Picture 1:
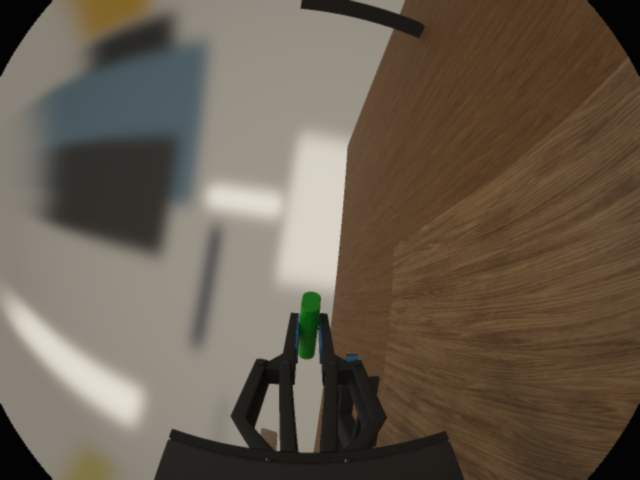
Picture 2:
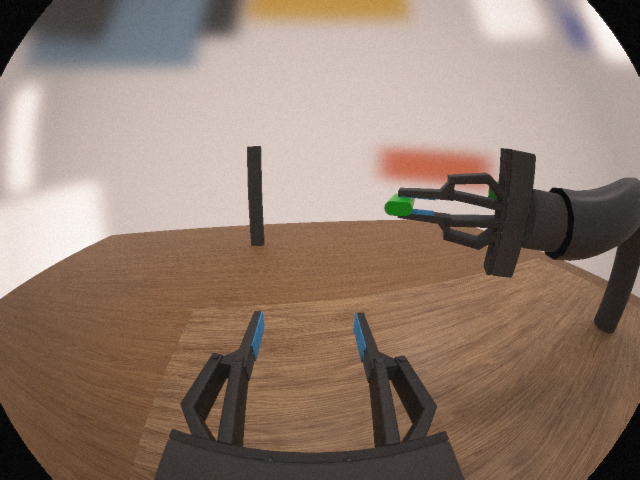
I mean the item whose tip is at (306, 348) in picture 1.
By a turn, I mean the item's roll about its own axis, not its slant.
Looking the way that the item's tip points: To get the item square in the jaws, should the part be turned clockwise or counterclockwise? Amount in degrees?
3° counterclockwise
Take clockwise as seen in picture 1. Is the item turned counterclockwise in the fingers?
no
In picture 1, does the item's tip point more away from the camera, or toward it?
away
